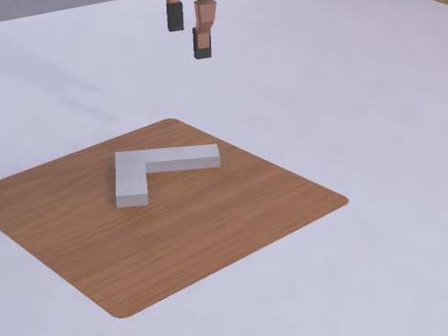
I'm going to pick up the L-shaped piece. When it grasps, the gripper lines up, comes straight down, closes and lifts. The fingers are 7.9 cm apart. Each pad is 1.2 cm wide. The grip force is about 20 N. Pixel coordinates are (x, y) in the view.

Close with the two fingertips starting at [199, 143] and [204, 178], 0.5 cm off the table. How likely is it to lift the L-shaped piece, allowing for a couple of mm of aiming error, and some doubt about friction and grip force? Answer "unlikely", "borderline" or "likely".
likely
